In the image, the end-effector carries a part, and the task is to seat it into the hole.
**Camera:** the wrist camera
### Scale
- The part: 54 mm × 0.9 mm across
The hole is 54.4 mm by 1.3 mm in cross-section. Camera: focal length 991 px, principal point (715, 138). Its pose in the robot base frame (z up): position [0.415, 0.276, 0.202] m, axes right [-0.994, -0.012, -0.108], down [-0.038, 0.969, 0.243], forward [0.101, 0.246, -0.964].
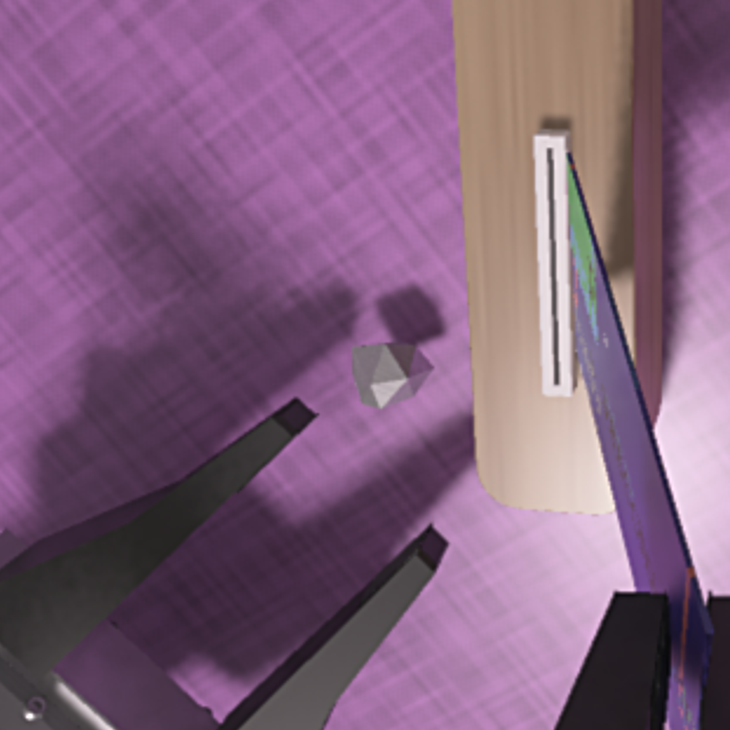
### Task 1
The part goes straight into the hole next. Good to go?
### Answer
No. Tilt the part's tail end 23° left and 25° up in the image, pivoting on its tip. Shift the part 9.8 mm left and 10.4 mm down in the image. Then slide it straight in.
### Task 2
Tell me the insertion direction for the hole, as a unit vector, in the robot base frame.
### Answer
[0.00, 0.00, -1.00]
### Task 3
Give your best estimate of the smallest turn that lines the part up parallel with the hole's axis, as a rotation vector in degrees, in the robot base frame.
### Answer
[25, 24, 0]
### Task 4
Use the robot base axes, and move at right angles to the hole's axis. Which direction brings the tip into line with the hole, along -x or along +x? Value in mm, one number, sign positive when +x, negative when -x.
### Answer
9.7
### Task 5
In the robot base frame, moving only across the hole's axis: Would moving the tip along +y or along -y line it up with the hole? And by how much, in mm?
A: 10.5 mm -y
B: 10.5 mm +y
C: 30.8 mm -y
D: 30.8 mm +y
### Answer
B
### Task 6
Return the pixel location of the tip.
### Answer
(573, 259)
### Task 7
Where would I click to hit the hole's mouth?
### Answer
(553, 270)
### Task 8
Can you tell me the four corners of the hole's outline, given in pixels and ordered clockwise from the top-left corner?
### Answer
(546, 152), (552, 152), (559, 381), (553, 380)
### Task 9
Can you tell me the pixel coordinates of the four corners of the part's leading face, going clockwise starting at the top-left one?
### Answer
(566, 158), (571, 157), (580, 345), (576, 346)
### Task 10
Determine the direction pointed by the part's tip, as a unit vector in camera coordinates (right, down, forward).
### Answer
[-0.29, -0.61, 0.73]
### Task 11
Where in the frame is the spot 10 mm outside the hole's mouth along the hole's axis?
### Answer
(540, 288)
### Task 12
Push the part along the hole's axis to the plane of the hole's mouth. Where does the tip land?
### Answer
(596, 225)
